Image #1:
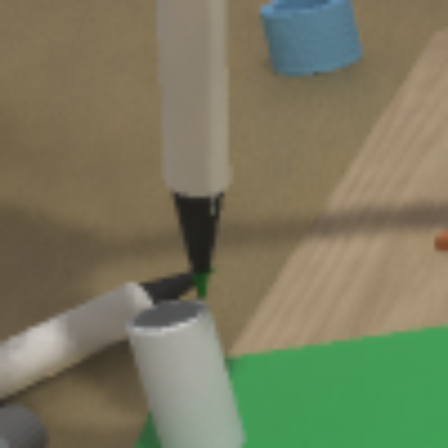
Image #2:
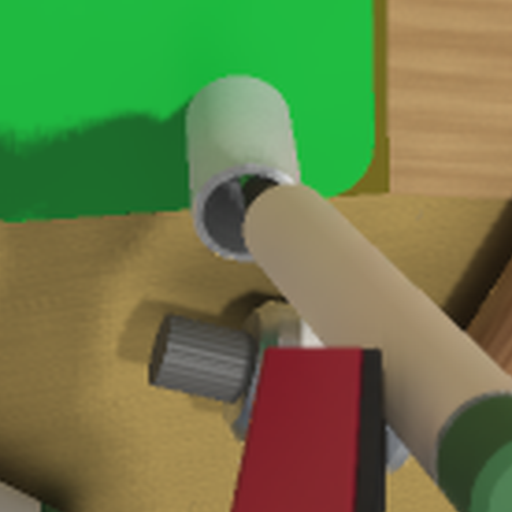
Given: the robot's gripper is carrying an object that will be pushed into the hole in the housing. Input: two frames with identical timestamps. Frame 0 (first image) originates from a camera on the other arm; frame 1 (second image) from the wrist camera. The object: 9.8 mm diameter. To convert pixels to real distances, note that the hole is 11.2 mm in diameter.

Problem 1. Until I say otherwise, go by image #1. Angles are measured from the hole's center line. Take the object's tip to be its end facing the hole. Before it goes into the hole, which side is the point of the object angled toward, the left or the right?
It's angled toward the left.
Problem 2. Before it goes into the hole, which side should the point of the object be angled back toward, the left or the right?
It should be angled back toward the right.
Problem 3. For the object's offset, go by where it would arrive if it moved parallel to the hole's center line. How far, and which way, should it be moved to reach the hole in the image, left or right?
6.0 mm left
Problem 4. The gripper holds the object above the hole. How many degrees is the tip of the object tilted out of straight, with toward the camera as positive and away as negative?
-14°
